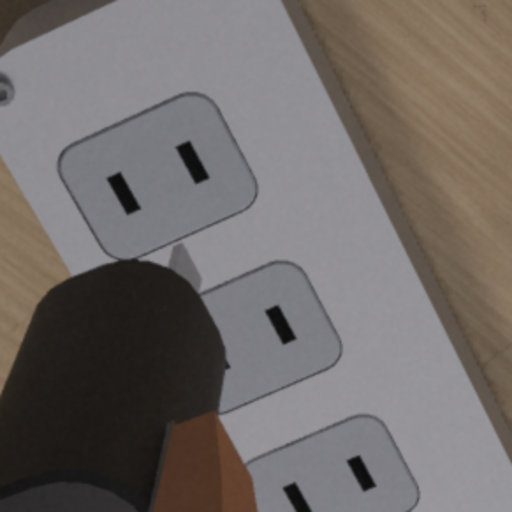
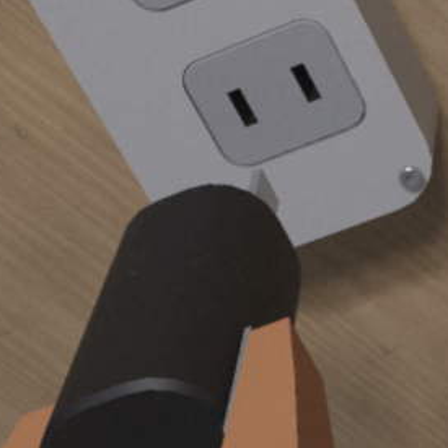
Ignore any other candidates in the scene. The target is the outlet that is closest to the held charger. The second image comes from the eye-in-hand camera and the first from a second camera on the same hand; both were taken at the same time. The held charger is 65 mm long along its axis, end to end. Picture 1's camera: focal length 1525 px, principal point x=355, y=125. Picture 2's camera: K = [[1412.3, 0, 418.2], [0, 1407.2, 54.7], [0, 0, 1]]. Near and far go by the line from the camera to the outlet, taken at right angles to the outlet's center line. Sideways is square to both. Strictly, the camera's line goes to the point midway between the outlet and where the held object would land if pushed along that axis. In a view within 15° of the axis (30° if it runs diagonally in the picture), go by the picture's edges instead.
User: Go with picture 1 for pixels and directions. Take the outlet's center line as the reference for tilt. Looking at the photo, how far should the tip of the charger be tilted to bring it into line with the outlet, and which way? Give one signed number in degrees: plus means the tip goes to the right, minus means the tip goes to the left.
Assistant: -3.0°
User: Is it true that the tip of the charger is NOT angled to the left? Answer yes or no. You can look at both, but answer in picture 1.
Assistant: yes
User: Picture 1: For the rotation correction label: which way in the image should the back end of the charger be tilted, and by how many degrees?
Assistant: Right, 3.0°
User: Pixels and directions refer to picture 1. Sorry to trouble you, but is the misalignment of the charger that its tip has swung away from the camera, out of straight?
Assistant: No
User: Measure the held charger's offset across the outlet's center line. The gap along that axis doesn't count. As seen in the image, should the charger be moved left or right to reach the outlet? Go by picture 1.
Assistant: Left
